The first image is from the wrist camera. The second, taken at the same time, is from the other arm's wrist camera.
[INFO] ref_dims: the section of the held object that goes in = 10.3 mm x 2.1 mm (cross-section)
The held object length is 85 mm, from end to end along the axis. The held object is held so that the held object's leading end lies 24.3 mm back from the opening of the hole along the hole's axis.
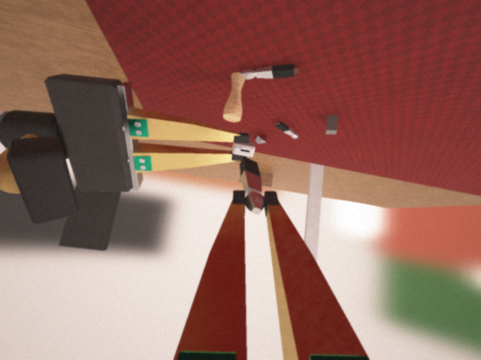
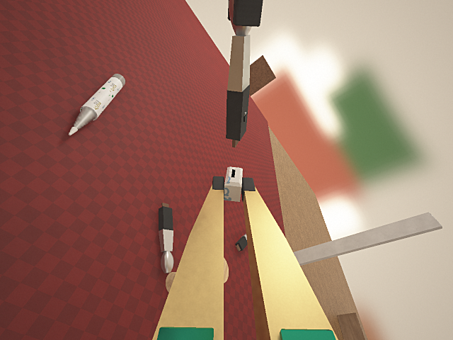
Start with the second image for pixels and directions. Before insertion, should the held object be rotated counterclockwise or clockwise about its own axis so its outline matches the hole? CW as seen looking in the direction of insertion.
counterclockwise
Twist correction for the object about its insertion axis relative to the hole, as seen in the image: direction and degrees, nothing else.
counterclockwise 14°
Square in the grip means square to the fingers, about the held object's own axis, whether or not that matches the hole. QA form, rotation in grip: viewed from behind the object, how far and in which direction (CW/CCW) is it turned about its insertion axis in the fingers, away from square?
25° CW
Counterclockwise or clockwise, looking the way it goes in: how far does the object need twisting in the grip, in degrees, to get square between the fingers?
counterclockwise, 25 degrees
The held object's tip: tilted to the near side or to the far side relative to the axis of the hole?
far side
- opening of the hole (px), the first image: [245, 150]
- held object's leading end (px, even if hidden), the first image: [247, 160]
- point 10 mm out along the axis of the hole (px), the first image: [246, 154]
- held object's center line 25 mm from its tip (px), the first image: [249, 171]
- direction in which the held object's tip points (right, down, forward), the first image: [-0.04, -0.48, 0.87]
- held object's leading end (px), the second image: [235, 143]
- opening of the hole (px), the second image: [233, 173]
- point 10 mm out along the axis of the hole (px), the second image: [234, 161]
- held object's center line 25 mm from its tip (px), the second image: [237, 107]
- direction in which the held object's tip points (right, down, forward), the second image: [-0.02, 0.80, 0.60]
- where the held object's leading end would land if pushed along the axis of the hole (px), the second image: [233, 173]
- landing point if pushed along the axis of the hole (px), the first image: [245, 150]
